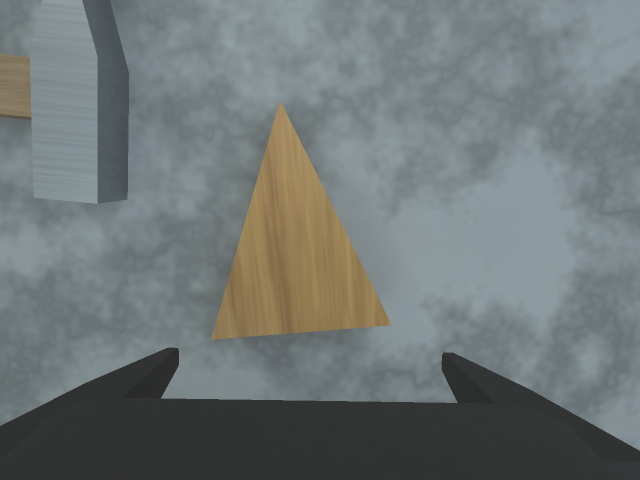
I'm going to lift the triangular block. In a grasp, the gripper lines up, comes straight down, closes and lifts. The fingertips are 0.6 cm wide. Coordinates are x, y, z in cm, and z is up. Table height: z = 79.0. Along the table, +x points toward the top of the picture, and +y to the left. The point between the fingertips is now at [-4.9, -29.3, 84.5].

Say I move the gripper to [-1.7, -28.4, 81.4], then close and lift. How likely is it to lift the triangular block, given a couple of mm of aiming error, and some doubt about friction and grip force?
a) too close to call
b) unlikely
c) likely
c

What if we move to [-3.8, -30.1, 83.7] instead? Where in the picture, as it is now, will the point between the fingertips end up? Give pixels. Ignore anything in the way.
[333, 319]
